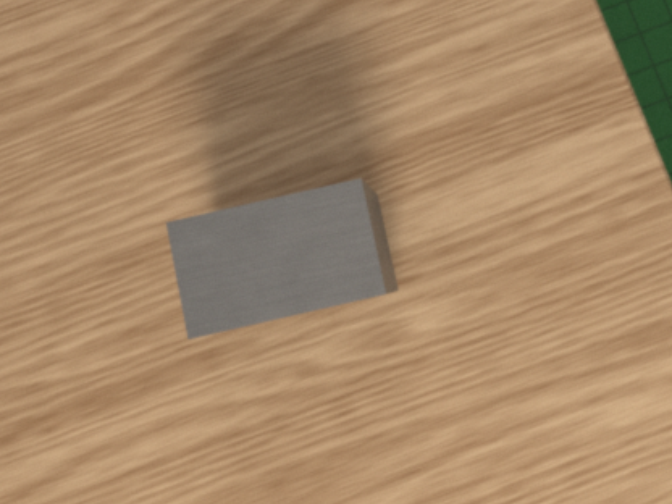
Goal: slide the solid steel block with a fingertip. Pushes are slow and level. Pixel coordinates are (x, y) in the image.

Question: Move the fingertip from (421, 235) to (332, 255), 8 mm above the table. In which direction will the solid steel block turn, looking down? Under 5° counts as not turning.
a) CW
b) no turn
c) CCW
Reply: b
